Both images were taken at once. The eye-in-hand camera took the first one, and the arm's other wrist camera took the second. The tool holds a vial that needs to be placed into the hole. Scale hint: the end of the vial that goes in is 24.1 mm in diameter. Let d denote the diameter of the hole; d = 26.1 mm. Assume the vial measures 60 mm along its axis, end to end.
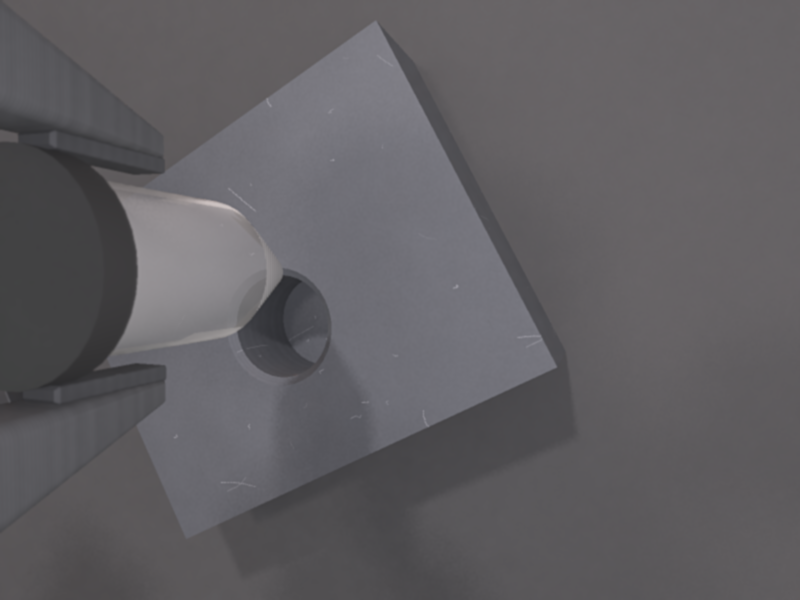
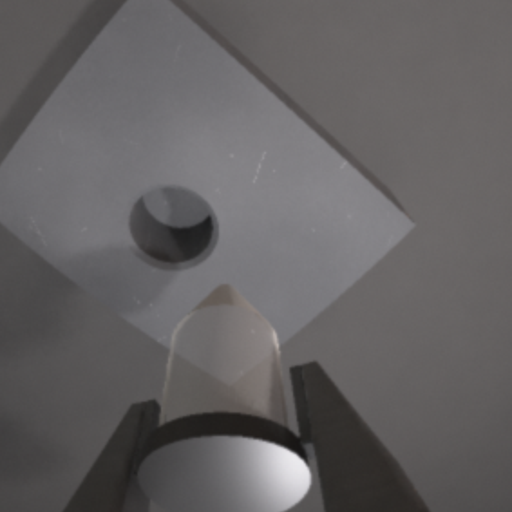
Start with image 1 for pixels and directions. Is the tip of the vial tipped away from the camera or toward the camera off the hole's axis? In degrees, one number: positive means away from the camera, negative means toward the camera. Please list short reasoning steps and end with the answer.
Tip at (270,271)
50 mm back along its center line: (73,268)
If it were straight, that would be at (73,268)
The difference has a component of 0.0 px away from the camera
At about 5.98 px/mm, that's 0.0 / 5.98 = 0.0 mm
Its tail end leans asin(0.0 / 50) = 0° that way
=> 0

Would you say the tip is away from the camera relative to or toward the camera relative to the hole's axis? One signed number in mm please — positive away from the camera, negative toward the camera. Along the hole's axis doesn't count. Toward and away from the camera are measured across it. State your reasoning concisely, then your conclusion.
Image 1: tip at (270,271), hole at (277,326)
Image 2: tip at (225,293), hole at (169,229)
Let g be the gap along the axis, d the offset away from image 1's camera, and s the offset downward in image 1
s ≈ -12.6 mm
In image 1 it looks -0.2 mm out along the axis: 0.5 g + 0.86 d + 0.07 s = -0.2
In image 2 it looks 13.0 mm out along the axis: 0.48 g - 0.67 d + 0.57 s = 13.0
Solving: g = 23.8 mm, d = -13.1 mm
=> -13.1

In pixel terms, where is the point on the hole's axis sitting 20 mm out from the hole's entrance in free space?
(231,333)

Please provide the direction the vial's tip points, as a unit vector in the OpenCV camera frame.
[0.32, -0.05, 0.95]

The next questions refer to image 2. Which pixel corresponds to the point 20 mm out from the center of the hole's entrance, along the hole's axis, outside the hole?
(161,263)

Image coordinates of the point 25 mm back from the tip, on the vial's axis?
(224,355)

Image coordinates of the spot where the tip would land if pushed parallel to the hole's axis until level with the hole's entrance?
(226,248)

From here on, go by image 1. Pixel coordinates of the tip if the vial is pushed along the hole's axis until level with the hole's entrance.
(320,272)

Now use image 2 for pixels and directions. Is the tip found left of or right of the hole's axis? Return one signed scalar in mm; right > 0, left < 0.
17.7

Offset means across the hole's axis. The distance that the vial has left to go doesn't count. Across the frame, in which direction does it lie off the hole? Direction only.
right
